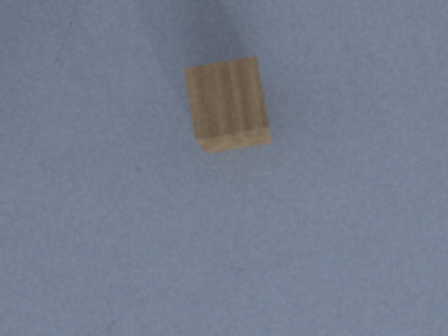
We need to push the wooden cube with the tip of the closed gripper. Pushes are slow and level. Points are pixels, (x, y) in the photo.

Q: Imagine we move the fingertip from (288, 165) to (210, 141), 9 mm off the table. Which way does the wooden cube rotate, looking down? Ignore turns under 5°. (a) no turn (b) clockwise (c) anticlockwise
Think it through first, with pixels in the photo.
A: In the photo, it goes mostly left.
The center of mass is at (230, 107). Projected to the push's height, it's at (231, 111).
The push's line passes below the center of mass.
Pushing left, below the center of mass, turns it clockwise.
Answer: b
